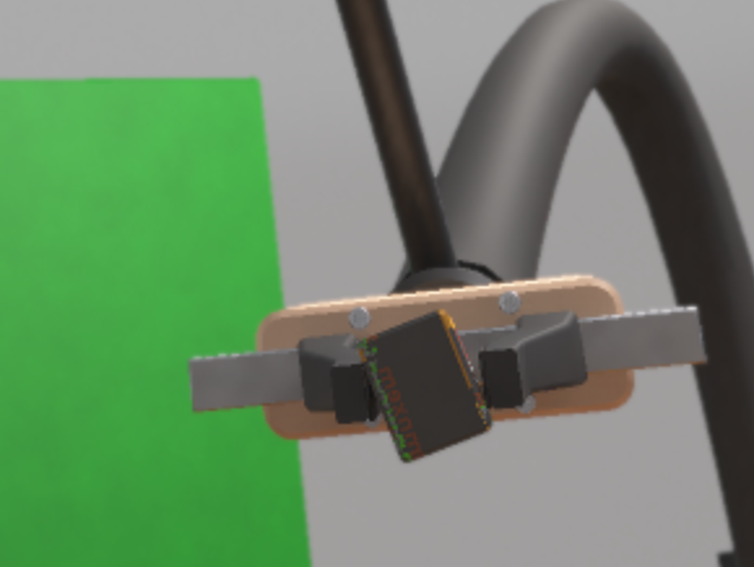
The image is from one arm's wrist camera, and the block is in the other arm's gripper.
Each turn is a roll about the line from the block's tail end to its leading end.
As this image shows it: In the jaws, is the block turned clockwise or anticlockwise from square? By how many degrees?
anticlockwise, 15.0°
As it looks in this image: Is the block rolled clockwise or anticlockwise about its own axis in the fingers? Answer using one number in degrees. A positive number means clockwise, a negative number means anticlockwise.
-15.0
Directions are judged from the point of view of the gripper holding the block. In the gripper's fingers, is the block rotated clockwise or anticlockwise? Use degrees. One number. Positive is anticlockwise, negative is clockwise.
-15.0
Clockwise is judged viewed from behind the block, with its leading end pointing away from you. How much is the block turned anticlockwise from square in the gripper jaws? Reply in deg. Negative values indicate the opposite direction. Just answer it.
-15.0
